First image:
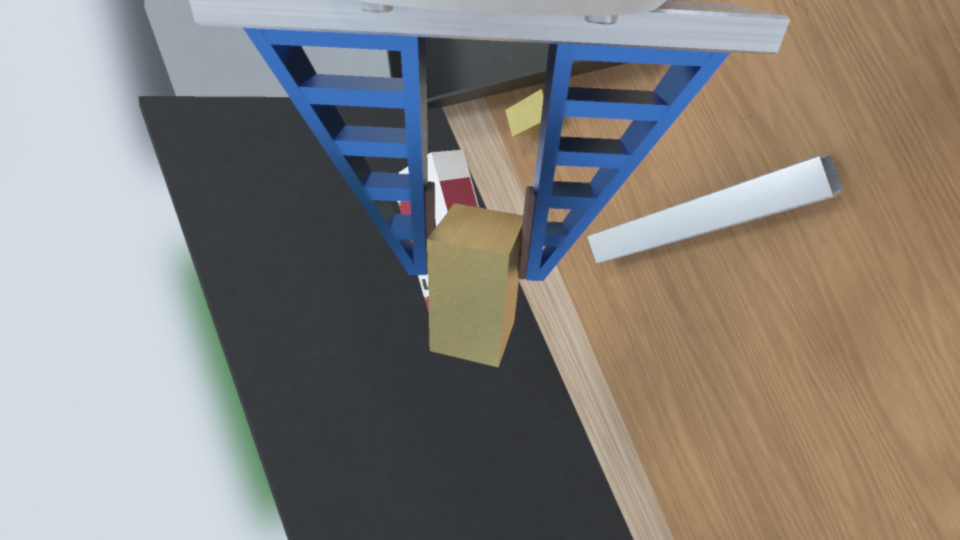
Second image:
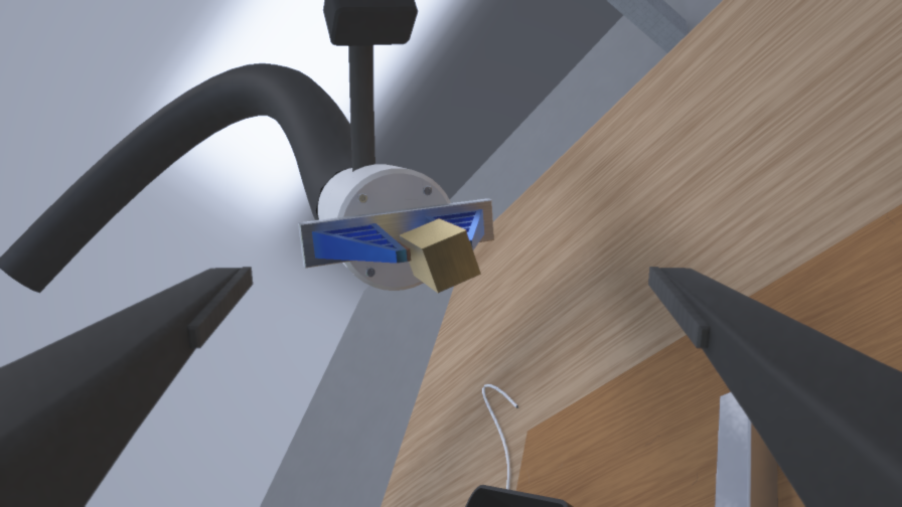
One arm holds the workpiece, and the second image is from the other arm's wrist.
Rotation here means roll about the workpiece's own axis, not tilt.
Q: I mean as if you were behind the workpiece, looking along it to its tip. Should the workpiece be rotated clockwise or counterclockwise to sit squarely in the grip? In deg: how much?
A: 15 deg counterclockwise

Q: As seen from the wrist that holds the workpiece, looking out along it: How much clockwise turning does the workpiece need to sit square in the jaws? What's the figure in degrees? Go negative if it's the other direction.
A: -15
